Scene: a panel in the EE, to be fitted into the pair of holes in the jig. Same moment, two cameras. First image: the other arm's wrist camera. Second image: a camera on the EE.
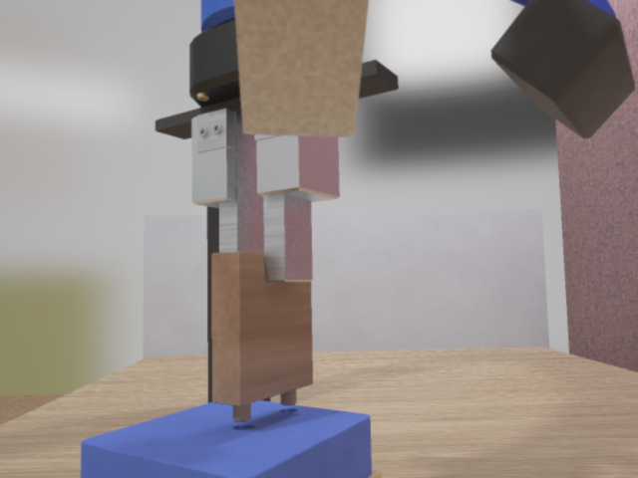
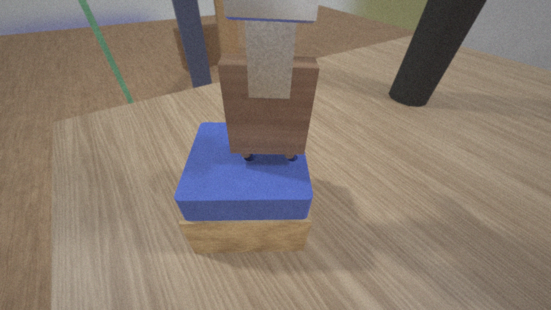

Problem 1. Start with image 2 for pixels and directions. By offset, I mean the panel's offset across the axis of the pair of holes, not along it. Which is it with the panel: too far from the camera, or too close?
Too close to the camera, 2 mm.
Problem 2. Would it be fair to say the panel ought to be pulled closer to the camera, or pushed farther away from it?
pushed
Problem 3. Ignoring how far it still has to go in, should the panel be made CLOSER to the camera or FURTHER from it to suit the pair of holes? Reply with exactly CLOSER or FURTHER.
FURTHER
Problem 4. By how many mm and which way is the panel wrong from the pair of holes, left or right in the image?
2 mm left
